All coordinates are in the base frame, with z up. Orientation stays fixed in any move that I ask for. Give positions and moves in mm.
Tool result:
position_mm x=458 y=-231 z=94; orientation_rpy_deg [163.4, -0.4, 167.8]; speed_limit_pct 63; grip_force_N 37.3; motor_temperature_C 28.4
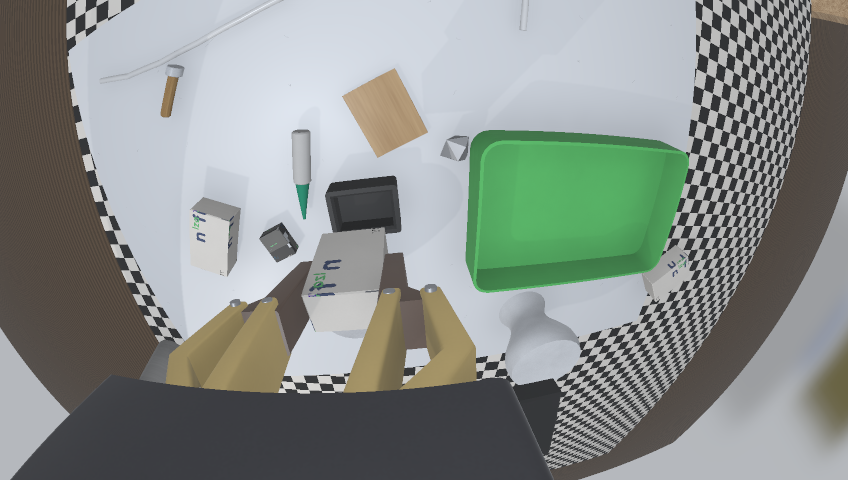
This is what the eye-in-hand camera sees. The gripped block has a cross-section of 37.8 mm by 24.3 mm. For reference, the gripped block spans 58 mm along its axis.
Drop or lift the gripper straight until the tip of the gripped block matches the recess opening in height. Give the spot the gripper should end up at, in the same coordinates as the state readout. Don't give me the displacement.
x=458 y=-231 z=46

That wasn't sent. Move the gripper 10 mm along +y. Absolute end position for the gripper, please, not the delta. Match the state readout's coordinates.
x=458 y=-221 z=94

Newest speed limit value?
63%
